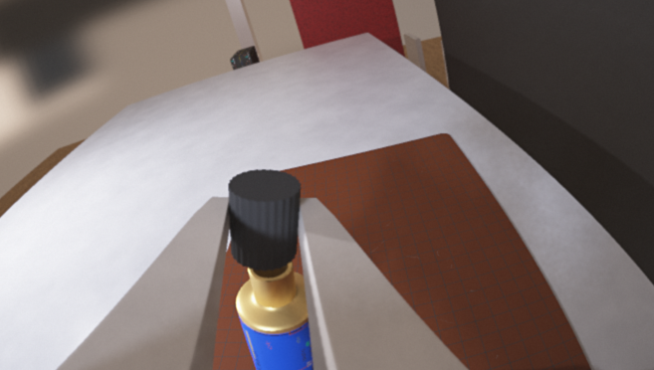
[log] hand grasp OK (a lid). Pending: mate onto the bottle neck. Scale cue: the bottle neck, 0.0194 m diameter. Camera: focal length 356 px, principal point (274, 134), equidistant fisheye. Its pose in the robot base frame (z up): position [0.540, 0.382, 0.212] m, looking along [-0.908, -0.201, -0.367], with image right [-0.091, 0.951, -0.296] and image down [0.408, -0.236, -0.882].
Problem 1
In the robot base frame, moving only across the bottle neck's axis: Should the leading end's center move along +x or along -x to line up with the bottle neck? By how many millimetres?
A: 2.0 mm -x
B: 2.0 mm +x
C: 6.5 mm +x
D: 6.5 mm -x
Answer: D
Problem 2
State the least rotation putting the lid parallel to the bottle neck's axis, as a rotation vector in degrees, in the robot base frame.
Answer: [7, 5, -1]
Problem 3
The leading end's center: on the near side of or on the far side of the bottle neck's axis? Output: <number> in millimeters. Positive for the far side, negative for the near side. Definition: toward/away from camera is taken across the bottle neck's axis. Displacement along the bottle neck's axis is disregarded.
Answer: -6.4
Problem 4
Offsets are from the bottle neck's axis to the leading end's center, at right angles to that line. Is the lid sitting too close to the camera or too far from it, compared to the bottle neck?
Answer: Too close
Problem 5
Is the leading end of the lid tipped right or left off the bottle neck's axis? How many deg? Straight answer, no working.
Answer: 8° left
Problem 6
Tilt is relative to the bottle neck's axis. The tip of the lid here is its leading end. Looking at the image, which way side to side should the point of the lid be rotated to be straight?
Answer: Right
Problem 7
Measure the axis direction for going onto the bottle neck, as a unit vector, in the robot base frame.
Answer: [0.00, -0.18, -0.98]
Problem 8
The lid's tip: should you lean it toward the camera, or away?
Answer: away
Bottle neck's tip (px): (270, 264)
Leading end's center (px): (263, 249)
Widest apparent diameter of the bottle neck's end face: 45 px
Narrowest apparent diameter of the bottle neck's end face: 31 px
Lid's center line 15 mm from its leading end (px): (264, 217)
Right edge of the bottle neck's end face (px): (292, 260)
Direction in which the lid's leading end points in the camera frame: [-0.02, 0.95, 0.32]
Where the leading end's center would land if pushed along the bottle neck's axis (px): (268, 275)
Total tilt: 9°
